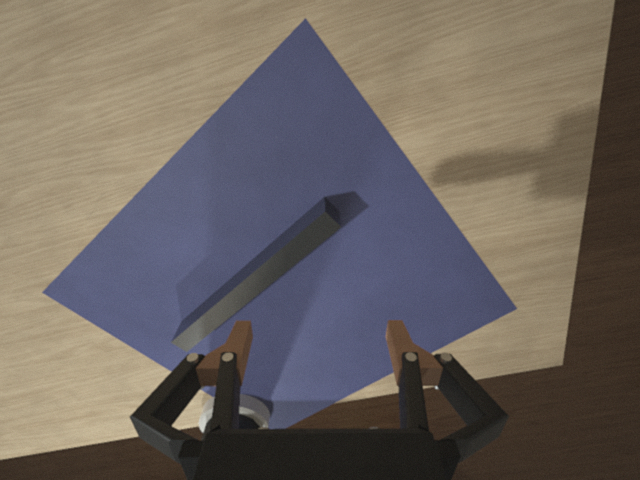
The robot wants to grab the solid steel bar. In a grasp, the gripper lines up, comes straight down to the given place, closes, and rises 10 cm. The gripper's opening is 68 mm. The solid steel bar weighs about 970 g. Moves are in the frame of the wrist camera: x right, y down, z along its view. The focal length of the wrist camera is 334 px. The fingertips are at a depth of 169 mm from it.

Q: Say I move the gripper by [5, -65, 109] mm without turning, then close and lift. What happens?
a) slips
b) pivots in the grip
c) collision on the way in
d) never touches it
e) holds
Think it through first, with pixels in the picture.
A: Open fingertips: [284, 215] and [366, 215]
Their height above the table: 19 mm
Way in: clear.
The fingers overlap it by 11 mm from their tips.
They meet a corner or a slope.
That's too steep for friction to hold.
Answer: a
